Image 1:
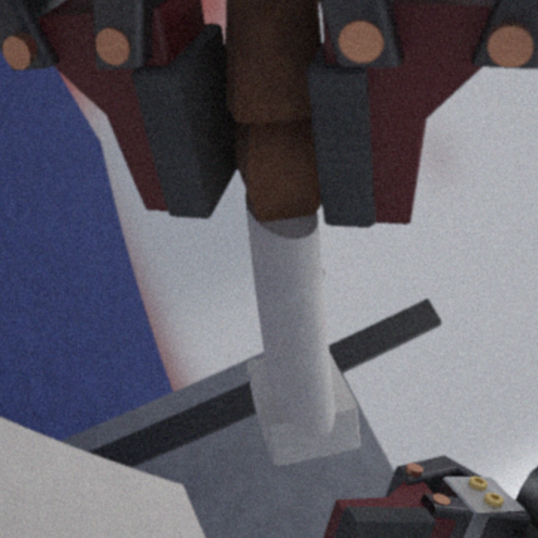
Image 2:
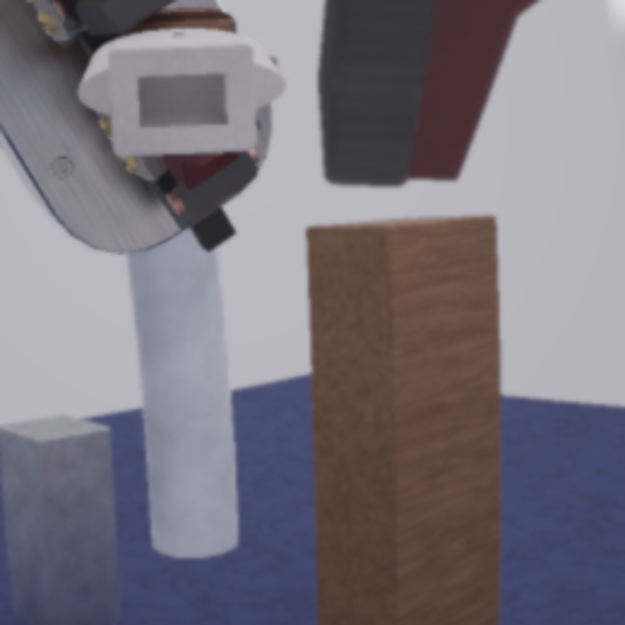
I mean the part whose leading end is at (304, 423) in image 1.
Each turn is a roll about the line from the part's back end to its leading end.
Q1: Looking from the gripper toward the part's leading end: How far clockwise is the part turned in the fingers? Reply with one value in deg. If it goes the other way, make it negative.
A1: -27
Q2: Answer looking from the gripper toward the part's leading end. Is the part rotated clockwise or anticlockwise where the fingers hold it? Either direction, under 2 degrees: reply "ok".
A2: Anticlockwise
